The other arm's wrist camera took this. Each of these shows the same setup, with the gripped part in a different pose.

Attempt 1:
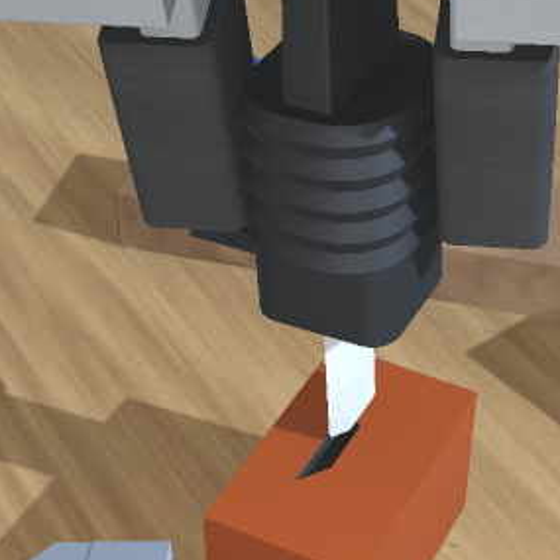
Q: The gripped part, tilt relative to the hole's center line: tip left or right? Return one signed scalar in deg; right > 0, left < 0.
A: 3
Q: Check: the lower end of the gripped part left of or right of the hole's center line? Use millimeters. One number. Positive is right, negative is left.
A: 2
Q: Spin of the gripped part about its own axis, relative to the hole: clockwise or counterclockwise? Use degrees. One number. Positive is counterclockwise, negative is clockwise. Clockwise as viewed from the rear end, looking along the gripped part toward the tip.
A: 0
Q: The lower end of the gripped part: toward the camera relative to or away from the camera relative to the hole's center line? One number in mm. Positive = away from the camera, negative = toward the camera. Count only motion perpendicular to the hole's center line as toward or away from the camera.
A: 4
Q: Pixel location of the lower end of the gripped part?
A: (356, 411)

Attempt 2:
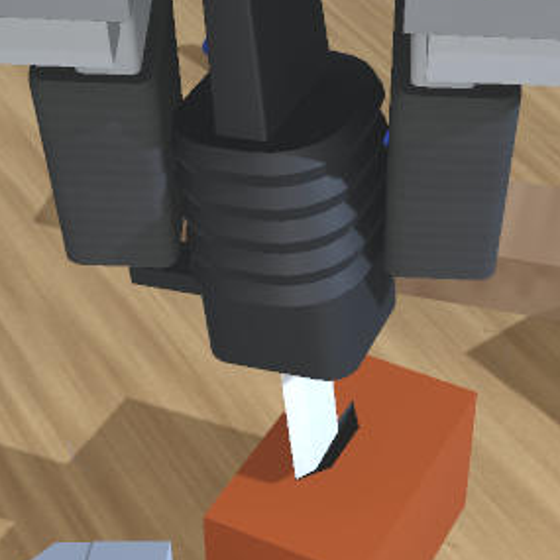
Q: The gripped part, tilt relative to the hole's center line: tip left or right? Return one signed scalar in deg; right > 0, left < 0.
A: 6
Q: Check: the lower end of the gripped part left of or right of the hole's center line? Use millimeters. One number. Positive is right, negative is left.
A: -1
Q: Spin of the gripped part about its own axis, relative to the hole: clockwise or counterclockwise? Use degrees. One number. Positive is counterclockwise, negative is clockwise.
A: 5
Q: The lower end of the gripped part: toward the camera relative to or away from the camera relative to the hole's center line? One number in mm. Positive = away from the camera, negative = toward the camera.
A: -3
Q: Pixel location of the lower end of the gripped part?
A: (321, 449)

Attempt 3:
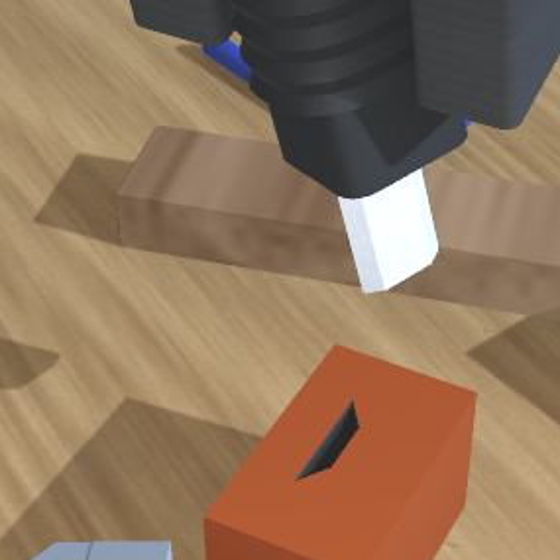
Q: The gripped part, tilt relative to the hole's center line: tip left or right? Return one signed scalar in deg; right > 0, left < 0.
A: 14
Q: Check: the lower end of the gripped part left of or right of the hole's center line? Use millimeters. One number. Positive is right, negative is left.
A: 7
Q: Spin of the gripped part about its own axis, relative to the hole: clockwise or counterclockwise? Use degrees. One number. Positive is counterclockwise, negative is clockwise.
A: -30
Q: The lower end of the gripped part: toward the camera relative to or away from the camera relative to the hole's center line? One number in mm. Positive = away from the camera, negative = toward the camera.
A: 13
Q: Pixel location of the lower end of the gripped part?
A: (405, 274)

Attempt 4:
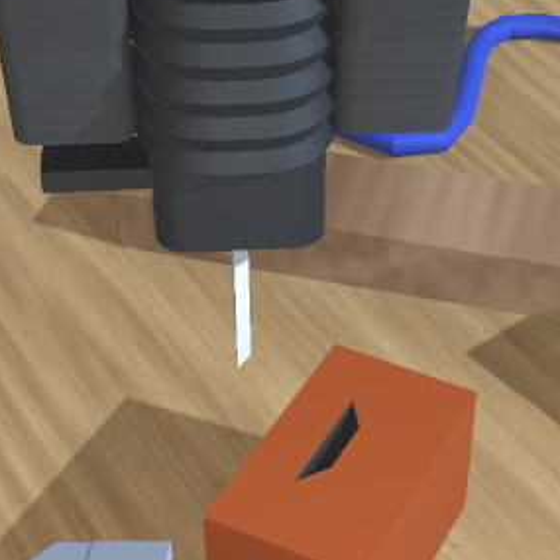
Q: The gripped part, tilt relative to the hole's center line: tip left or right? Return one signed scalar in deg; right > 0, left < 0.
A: 0
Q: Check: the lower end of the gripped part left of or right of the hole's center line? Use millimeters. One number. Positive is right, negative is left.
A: -9
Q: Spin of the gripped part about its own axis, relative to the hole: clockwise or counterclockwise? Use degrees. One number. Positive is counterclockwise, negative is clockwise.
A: 32
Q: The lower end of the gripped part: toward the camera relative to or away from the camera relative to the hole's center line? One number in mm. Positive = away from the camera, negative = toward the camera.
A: 0
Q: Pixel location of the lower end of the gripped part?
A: (242, 334)

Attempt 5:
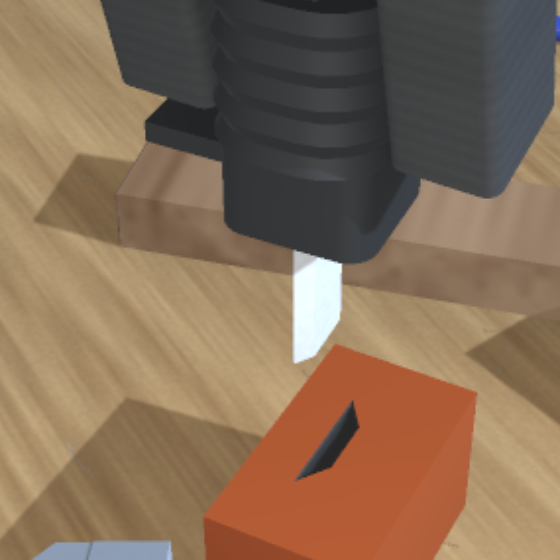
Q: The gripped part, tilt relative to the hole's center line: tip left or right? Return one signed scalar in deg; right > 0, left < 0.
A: 0
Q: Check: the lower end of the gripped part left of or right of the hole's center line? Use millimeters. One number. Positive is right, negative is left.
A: -2
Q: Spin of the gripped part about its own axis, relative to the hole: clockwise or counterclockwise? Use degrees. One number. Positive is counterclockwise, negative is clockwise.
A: 2
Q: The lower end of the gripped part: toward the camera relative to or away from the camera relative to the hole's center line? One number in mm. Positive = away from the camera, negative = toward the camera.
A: 1
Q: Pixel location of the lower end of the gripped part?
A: (321, 336)

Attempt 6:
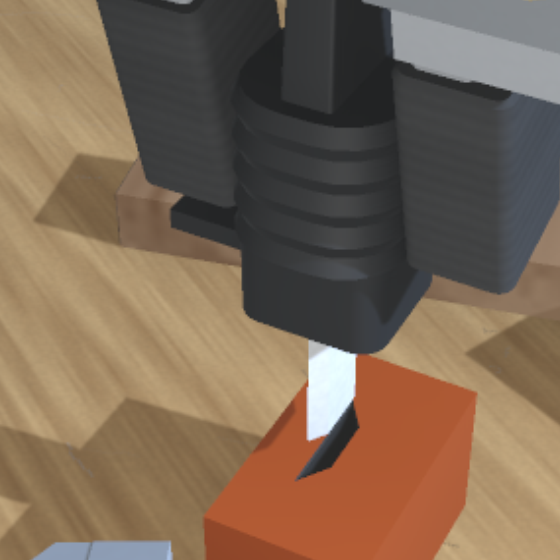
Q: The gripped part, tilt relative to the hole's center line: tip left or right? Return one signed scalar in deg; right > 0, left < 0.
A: 0
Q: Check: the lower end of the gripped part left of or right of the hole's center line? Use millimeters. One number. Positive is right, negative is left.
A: 0
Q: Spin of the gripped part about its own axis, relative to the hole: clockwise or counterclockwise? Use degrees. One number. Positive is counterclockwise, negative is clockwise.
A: 0
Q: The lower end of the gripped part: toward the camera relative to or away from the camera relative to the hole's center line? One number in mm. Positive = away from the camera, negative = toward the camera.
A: 0
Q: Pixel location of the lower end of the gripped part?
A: (335, 413)

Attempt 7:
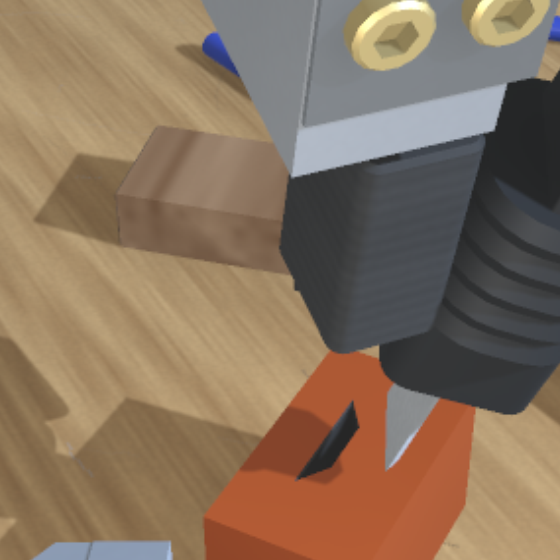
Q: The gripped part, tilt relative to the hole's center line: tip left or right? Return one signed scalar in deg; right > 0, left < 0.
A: -19
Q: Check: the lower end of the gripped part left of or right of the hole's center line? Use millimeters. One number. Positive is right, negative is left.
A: 6
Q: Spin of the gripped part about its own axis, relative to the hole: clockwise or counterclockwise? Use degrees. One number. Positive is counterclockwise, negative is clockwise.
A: 26
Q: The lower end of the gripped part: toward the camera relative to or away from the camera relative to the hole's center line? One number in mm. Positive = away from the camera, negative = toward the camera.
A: -3
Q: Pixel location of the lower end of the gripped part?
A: (391, 434)
